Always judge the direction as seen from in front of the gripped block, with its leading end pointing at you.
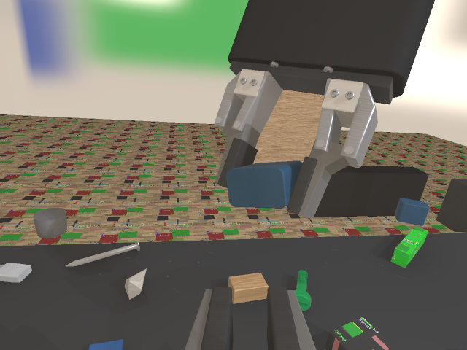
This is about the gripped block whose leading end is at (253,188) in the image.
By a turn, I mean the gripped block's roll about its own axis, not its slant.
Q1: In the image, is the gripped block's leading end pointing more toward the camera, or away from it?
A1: toward

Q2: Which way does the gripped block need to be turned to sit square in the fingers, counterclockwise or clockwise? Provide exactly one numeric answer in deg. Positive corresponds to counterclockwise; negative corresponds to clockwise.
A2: -18

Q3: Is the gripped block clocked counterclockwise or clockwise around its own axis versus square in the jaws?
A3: counterclockwise
